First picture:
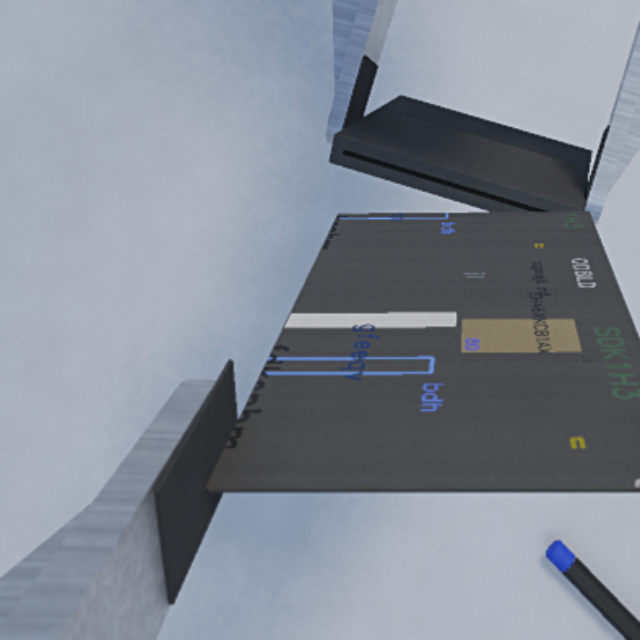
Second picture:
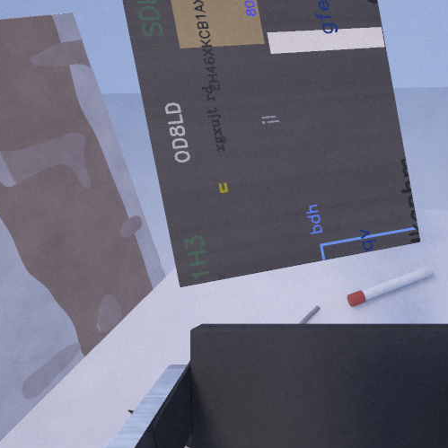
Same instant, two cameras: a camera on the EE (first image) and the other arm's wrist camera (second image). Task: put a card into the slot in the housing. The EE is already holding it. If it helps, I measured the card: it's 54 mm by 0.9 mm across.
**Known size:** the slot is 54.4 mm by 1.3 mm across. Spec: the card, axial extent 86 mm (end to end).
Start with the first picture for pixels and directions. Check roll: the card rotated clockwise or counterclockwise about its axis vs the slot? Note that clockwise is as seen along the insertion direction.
Counterclockwise
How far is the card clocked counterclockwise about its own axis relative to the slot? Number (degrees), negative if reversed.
14.8
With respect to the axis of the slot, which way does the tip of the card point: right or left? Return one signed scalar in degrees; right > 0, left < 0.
-10.2
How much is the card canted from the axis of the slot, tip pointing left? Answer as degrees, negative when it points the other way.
10.2
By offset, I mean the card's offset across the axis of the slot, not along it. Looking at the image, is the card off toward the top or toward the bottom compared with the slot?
It's off toward the bottom of the image.
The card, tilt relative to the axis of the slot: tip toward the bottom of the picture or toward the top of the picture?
Up
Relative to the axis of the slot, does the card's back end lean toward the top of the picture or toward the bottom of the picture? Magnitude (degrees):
Down, 2.4°
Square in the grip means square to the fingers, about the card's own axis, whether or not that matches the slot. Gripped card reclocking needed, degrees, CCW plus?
-2.4°
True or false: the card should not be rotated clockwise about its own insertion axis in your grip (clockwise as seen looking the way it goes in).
False
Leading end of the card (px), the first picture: [463, 214]
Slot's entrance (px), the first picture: [452, 185]
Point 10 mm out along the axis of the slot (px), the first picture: [443, 197]
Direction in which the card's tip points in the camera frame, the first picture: [0.02, -0.33, 0.94]
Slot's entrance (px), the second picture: [334, 326]
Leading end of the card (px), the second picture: [308, 263]
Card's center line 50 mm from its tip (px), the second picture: [265, 34]
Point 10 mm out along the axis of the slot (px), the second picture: [334, 280]
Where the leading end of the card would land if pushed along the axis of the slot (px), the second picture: [308, 325]
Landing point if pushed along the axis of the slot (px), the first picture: [474, 195]
